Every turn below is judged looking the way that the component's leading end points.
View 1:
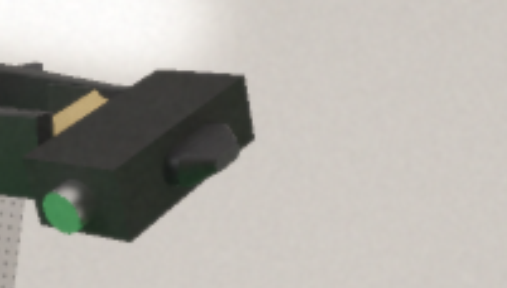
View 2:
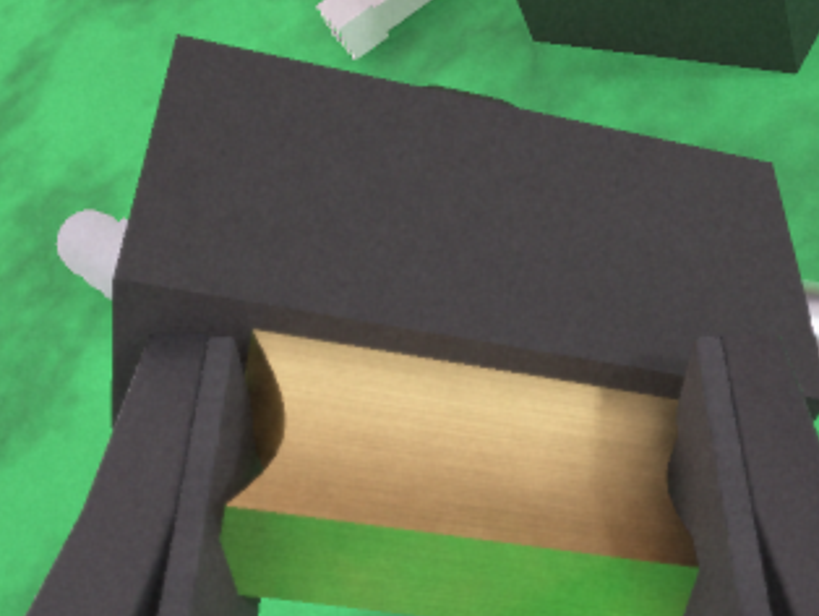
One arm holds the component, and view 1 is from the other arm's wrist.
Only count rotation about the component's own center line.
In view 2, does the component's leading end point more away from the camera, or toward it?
away

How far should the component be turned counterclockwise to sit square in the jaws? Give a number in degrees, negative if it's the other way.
15
